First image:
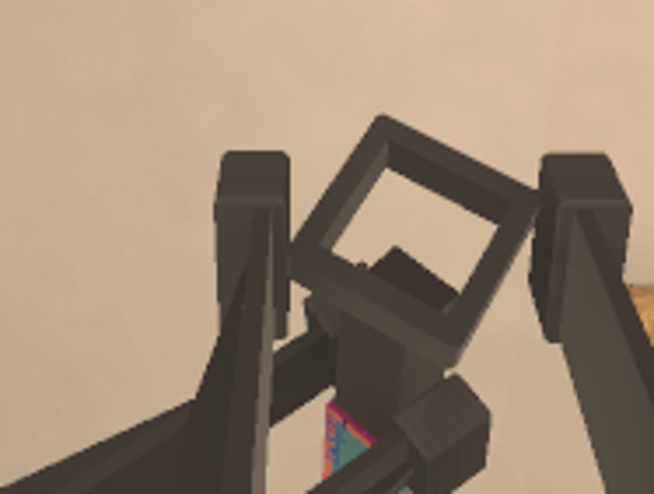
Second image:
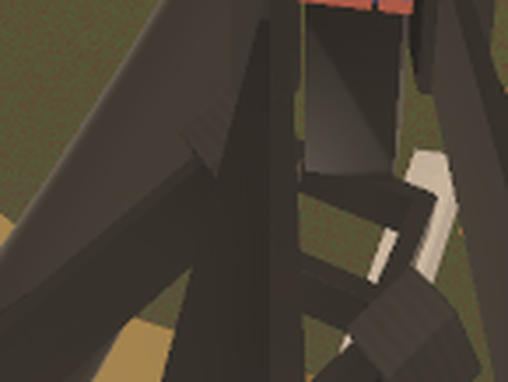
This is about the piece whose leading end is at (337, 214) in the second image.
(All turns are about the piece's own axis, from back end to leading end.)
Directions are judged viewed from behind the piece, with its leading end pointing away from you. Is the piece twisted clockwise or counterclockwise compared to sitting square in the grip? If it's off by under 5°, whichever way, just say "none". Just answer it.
clockwise
